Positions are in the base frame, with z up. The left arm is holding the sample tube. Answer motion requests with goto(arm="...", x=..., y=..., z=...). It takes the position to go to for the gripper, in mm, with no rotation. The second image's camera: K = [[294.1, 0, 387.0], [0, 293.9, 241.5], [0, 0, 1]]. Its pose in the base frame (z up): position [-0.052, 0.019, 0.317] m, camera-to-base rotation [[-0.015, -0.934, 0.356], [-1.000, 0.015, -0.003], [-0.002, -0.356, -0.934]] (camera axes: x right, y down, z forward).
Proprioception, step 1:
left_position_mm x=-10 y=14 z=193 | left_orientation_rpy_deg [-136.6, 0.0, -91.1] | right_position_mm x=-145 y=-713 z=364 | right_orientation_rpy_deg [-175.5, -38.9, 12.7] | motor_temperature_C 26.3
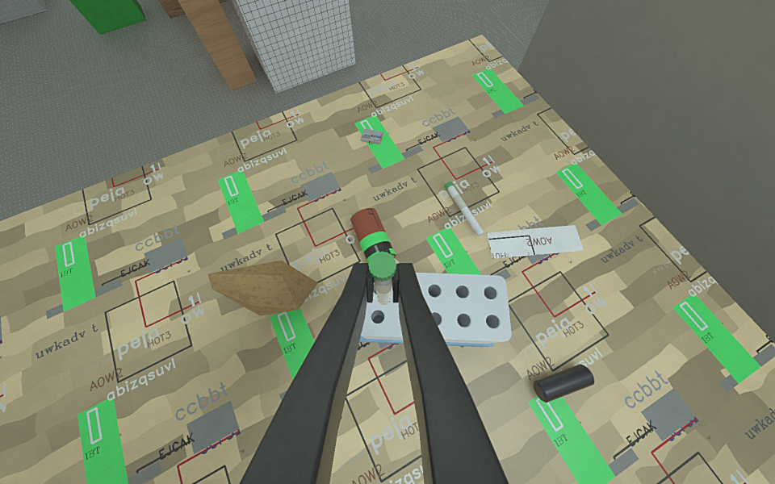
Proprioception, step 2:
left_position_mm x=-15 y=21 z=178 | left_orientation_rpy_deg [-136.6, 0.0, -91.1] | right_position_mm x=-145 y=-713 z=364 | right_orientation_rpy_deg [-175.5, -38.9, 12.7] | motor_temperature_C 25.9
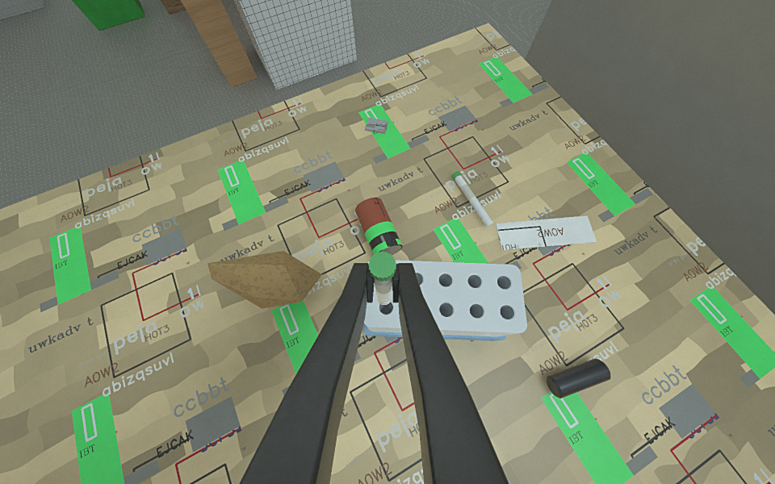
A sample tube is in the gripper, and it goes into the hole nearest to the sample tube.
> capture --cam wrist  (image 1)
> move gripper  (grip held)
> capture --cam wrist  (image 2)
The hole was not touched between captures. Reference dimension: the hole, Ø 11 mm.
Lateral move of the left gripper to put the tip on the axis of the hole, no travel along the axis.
goto(arm="left", x=-15, y=20, z=178)
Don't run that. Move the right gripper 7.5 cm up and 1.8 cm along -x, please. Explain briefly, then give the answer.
Now at x=-145 y=-713 z=364
Move by x=-18 y=0 z=75
x: -145 - 18 = -163
y: -713 + 0 = -713
z: 364 + 75 = 439
=> goto(arm="right", x=-163, y=-713, z=439)
